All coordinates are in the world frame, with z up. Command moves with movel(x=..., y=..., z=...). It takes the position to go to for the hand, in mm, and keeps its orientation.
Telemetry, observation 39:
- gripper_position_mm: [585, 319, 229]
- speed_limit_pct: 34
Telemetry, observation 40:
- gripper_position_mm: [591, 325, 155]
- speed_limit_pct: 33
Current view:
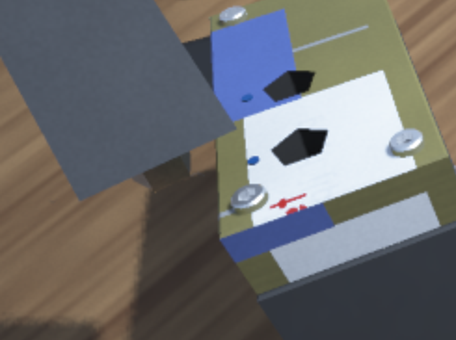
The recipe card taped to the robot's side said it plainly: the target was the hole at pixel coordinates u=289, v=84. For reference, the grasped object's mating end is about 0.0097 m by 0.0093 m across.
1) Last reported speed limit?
33%
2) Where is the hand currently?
[591, 325, 155]
